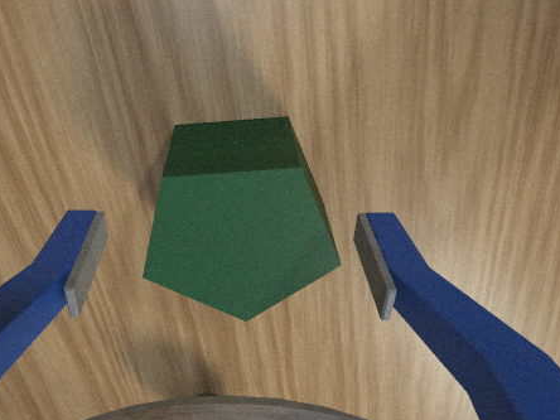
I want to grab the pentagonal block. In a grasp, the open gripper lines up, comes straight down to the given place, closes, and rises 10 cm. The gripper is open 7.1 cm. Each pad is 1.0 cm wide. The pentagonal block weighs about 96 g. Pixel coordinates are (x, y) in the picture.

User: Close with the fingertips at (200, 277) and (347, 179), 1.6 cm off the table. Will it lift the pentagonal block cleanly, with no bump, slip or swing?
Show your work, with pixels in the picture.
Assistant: Way in: clear.
The fingers overlap it by 1.9 cm from their tips.
Width at the pads: 5.3 cm
Once gripped, the pads press on it about 20° from head-on.
Weight: about 96 g
Center of mass: (238, 213), 1.5 cm horizontally from the middle of where it's gripped
The pads can hold that.
Answer: Yes.
